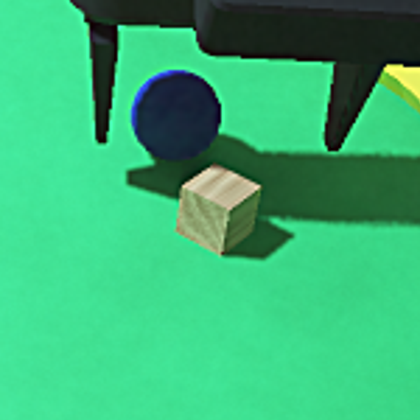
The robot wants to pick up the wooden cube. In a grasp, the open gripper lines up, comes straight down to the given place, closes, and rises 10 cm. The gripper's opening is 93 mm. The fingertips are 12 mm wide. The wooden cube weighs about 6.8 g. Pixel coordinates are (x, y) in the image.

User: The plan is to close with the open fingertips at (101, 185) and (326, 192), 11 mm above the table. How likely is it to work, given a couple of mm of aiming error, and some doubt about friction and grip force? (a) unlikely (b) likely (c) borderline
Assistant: a
